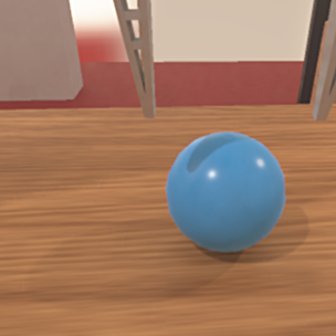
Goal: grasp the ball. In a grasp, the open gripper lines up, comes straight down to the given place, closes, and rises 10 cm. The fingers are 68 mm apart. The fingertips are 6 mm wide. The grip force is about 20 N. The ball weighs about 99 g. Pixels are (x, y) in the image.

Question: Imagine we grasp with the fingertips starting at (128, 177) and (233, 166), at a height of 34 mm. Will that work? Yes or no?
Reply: No
